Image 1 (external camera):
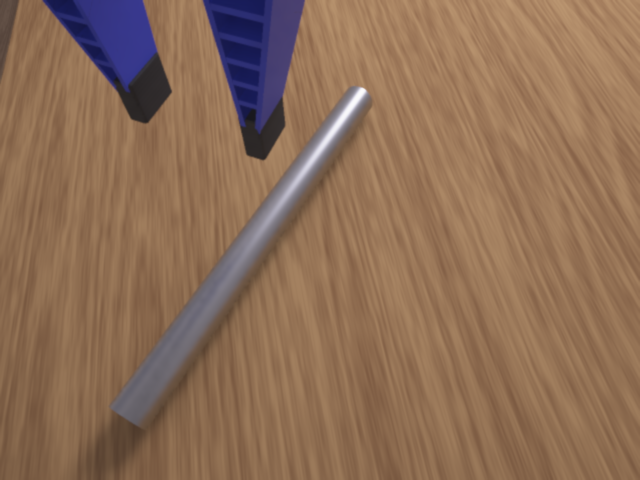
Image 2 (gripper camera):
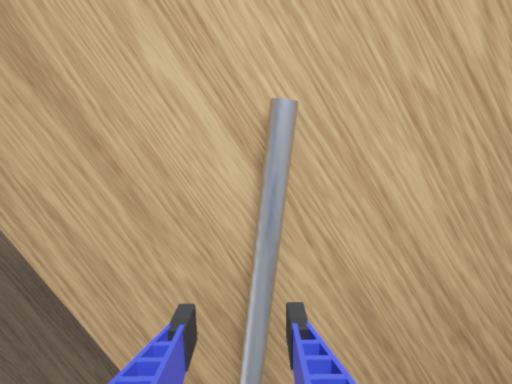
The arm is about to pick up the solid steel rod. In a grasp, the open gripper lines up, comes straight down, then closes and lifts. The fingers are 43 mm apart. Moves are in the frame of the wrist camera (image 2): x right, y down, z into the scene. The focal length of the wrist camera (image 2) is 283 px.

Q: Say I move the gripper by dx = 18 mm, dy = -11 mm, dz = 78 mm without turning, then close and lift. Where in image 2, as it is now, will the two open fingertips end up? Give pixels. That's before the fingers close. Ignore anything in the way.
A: (242, 260) and (298, 259)

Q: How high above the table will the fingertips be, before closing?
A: 7 mm

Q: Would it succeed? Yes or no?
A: Yes

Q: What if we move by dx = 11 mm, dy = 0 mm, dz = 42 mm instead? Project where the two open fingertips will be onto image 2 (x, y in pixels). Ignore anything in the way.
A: (227, 291) and (296, 290)

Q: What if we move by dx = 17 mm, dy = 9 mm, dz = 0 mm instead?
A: (232, 341) and (322, 340)

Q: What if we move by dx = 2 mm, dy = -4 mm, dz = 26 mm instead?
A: (210, 293) and (285, 292)

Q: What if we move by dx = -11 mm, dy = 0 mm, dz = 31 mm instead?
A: (189, 298) and (261, 296)

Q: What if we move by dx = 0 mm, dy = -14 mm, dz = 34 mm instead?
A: (208, 272) and (279, 271)

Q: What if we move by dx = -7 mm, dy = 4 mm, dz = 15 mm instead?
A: (189, 316) and (270, 315)

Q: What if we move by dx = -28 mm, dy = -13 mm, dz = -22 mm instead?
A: (115, 314) and (221, 313)

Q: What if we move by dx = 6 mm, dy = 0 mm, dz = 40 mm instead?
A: (219, 292) and (288, 291)
